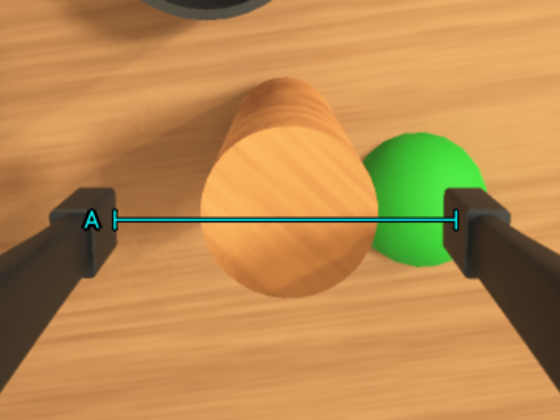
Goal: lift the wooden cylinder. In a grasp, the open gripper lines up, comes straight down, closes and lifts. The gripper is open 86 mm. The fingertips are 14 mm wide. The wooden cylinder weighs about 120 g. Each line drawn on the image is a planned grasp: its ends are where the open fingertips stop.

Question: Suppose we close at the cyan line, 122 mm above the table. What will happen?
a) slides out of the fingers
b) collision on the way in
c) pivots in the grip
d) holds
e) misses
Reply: e
